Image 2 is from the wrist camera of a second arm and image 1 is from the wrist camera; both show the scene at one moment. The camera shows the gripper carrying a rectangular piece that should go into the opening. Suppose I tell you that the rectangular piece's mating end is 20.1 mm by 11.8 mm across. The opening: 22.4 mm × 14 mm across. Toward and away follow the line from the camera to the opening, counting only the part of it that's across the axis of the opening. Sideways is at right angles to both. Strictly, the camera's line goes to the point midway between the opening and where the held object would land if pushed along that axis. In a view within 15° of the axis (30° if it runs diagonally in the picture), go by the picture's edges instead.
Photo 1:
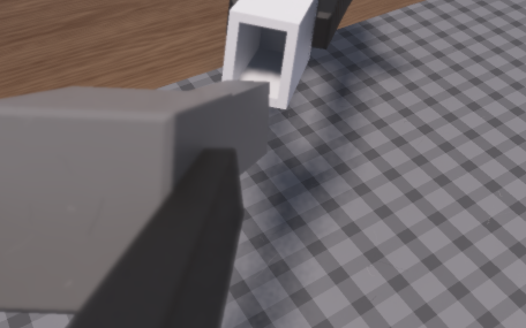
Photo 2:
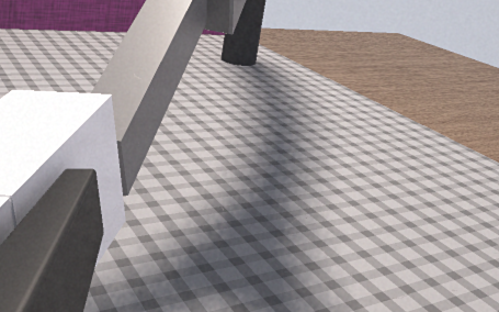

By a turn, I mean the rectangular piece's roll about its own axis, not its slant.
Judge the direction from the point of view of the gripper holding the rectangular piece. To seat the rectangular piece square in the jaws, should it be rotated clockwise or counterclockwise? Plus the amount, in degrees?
Counterclockwise, 3°
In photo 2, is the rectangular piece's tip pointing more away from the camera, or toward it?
Toward
